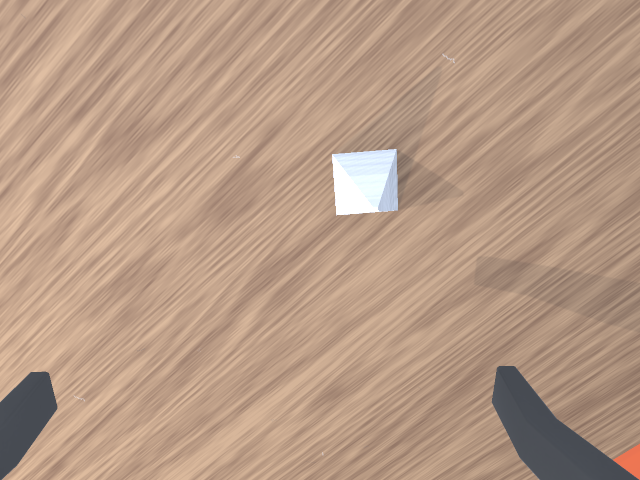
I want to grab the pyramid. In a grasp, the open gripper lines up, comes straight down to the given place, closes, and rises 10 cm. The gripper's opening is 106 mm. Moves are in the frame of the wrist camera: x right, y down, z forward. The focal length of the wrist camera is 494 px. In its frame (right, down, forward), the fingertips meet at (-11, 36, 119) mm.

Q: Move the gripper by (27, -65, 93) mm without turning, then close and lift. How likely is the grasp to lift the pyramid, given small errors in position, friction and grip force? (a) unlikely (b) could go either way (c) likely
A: c

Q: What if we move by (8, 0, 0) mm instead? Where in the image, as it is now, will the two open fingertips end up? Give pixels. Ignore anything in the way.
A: (86, 391) and (527, 385)

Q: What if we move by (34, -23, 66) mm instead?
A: (239, 275) and (521, 272)
